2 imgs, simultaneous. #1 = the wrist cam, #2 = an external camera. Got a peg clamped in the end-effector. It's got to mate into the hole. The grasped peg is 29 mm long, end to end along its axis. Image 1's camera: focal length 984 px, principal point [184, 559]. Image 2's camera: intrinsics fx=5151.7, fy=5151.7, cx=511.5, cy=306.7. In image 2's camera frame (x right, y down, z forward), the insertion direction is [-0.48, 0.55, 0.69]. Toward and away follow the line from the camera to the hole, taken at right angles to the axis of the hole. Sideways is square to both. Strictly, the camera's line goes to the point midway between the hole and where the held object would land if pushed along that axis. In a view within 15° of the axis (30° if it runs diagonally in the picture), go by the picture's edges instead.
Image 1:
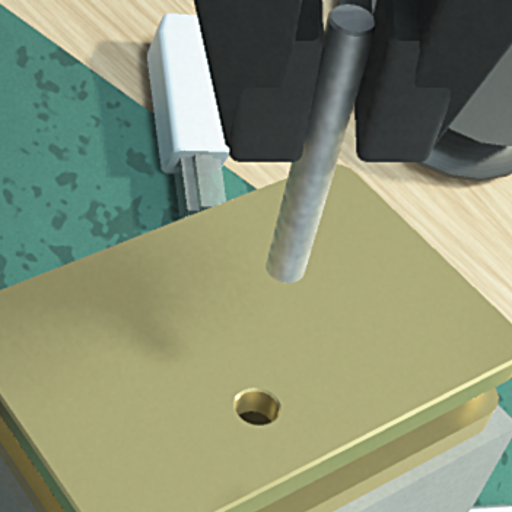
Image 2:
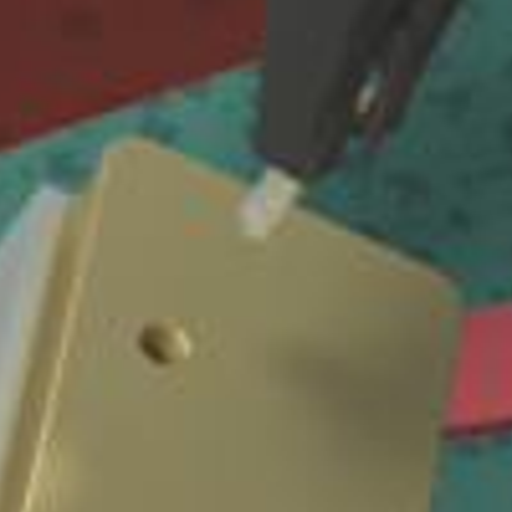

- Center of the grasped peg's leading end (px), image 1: [284, 270]
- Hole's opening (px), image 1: [257, 406]
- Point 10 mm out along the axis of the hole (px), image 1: [267, 354]
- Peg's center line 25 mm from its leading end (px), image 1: [341, 62]
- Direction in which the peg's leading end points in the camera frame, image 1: [-0.12, 0.49, 0.86]
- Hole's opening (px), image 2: [163, 343]
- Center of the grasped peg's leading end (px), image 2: [255, 224]
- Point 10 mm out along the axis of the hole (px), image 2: [201, 294]
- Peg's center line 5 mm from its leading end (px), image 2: [273, 198]
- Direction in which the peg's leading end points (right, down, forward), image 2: [-0.44, 0.54, 0.72]
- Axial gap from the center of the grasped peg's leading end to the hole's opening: 23.9 mm
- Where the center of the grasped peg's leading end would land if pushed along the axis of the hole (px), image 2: [161, 342]
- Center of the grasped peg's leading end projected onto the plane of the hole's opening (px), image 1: [257, 407]

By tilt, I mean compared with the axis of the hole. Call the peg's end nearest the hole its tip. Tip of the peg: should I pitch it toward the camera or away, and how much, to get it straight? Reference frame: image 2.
Toward, 3°

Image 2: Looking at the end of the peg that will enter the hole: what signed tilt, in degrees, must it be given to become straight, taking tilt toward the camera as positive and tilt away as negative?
3°
